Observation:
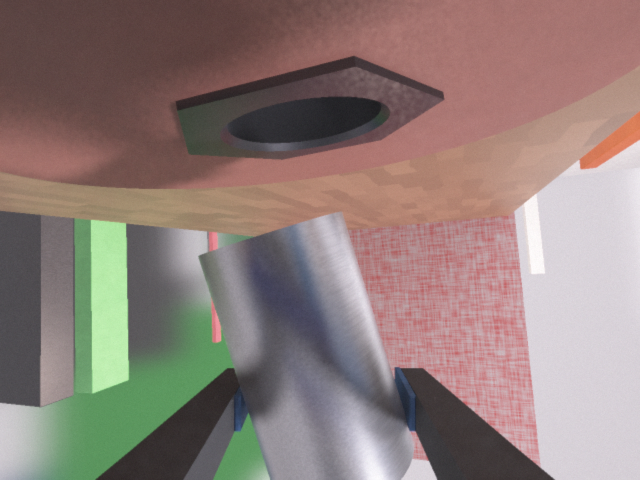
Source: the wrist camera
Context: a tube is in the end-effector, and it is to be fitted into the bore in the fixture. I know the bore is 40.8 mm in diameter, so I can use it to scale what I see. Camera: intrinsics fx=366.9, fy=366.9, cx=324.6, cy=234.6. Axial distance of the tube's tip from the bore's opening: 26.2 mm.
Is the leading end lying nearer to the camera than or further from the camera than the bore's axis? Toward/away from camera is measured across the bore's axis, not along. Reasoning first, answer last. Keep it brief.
Leading end at (271, 233), bore at (306, 129)
Gap along the axis ≈ 26.2 mm
Pushed straight in, it lands at (257, 138)
Its miss has a component of 2.9 px further from the camera
Scale that way ≈ 1.03 px/mm
Offset = 2.9 / 1.03 = 2.8 mm
Answer: further
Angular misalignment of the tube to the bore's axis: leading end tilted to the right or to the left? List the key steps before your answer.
Leading end at (271, 233)
50 mm back along its center line: (326, 406)
If it were straight, that would be at (298, 413)
The difference has a component of 28.7 px to the right
At about 3.65 px/mm, that's 28.7 / 3.65 = 7.9 mm
Its tail end leans asin(7.9 / 50) = 9° that way, so its leading end points to the left
Answer: left
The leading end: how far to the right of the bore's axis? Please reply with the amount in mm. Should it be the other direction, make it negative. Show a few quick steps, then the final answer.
Leading end at (271, 233), bore at (306, 129)
Gap along the axis ≈ 26.2 mm
Pushed straight in, it lands at (257, 138)
Its miss has a component of 49.2 px to the left
Scale that way ≈ 3.72 px/mm
Offset = 49.2 / 3.72 = 13.2 mm
Answer: -13.2
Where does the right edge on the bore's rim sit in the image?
(380, 120)
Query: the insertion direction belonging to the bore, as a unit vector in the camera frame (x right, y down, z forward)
[-0.15, -0.99, -0.01]
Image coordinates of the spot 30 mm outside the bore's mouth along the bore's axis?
(322, 240)
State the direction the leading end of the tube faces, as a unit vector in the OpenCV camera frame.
[-0.30, -0.95, -0.02]
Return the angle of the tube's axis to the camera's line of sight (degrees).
89°
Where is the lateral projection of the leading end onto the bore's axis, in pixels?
(320, 226)
